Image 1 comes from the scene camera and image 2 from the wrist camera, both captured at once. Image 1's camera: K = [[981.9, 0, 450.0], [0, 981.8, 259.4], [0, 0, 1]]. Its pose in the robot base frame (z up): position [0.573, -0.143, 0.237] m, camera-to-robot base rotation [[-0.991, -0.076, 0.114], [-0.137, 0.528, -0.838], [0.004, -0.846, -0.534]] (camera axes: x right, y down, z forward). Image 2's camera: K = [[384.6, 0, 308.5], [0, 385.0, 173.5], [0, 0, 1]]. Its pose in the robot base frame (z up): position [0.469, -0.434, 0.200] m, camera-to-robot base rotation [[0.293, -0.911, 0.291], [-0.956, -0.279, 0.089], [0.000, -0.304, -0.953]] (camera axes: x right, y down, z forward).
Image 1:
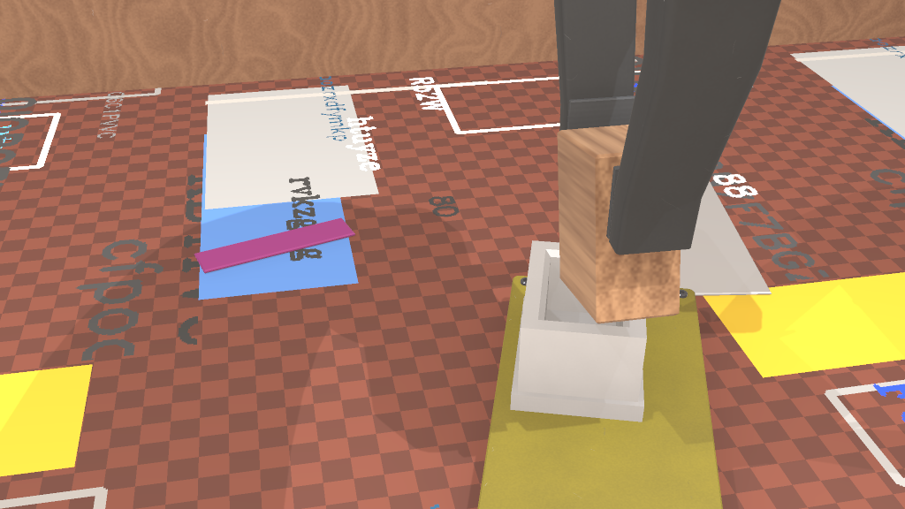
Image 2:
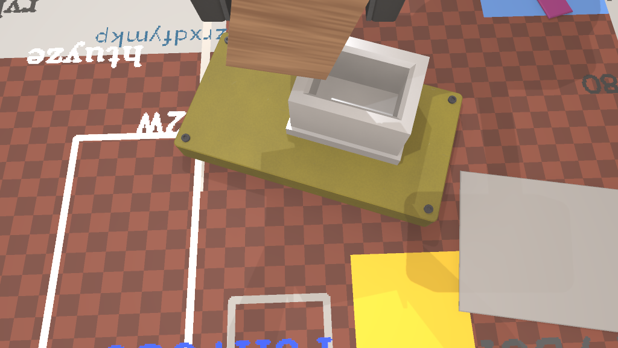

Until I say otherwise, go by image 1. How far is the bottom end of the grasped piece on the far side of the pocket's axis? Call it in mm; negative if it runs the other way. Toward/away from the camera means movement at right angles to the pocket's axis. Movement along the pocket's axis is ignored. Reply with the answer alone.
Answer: -34

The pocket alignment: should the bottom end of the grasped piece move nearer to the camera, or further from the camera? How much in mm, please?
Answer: 34 mm further

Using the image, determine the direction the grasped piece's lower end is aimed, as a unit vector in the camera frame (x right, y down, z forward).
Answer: [0.05, 0.95, 0.31]

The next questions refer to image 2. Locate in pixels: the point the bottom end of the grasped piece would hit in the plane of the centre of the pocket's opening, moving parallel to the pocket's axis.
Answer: (281, 74)

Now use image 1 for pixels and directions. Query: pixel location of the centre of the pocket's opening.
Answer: (585, 285)

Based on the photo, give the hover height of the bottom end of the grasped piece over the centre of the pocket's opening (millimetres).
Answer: 19

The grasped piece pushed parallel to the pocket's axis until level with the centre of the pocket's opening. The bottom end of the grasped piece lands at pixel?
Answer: (610, 348)

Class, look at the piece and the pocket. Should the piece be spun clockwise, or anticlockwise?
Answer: clockwise

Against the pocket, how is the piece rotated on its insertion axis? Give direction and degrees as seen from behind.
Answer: Anticlockwise 17.1°

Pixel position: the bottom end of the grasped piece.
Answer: (616, 297)

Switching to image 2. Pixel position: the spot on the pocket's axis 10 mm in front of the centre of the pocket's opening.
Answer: (363, 65)

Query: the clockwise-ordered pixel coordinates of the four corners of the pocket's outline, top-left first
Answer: (324, 43), (410, 66), (398, 115), (308, 90)

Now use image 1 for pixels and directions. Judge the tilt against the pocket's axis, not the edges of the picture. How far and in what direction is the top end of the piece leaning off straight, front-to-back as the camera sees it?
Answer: 13.4° away from the camera

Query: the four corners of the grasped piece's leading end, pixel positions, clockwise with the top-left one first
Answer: (563, 281), (632, 274), (675, 315), (598, 323)

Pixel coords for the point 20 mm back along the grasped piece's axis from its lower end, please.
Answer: (616, 234)

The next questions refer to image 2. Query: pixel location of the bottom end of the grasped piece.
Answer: (277, 48)

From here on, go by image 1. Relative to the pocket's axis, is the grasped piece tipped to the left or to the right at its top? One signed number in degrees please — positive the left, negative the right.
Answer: 5.7

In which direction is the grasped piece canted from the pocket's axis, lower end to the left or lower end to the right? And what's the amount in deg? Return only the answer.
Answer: 5.7 degrees right

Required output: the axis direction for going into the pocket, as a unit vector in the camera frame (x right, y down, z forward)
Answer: [0.00, 0.85, 0.53]

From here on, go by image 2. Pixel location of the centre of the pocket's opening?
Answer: (360, 78)

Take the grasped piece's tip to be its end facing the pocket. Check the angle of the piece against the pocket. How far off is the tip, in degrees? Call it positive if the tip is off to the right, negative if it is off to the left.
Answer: -14.4°

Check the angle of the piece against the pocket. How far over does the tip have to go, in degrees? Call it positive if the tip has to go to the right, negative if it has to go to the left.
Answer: +14.4°
